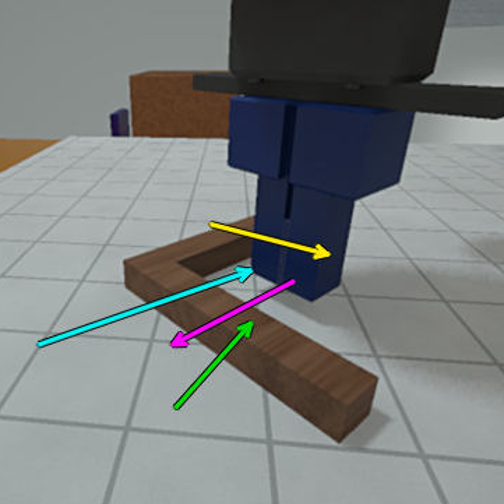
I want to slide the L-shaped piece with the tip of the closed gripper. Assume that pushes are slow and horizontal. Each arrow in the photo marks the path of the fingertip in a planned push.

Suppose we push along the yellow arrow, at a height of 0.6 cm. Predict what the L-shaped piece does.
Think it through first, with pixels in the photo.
The push goes from [211, 224] to [327, 254].
In the photo, it goes mostly right.
The center of mass is at [229, 277].
The push's line passes above the center of mass.
Pushing right, above the center of mass, turns it clockwise.
Answer: It slides, and turns clockwise by about 40° (seen from above).
